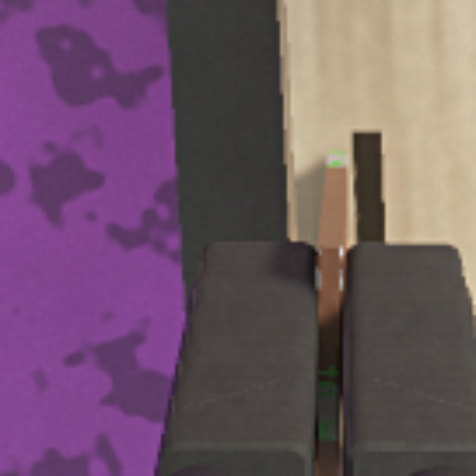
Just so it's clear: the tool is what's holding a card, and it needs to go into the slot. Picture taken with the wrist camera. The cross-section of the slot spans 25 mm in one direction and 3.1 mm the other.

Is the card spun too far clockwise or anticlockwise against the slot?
clockwise
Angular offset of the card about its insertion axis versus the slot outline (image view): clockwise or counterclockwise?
clockwise
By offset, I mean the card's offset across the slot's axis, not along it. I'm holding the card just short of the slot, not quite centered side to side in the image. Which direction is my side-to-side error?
Leftward.
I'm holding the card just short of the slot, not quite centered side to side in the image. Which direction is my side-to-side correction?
Rightward.
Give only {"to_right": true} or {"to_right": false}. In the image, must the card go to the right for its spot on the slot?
{"to_right": true}
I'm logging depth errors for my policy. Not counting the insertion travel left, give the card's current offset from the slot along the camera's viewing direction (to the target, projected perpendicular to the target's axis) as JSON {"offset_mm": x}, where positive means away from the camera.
{"offset_mm": 1.8}
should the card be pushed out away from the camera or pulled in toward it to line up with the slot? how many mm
pulled in toward the camera, 1.8 mm
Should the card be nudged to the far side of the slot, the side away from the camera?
No
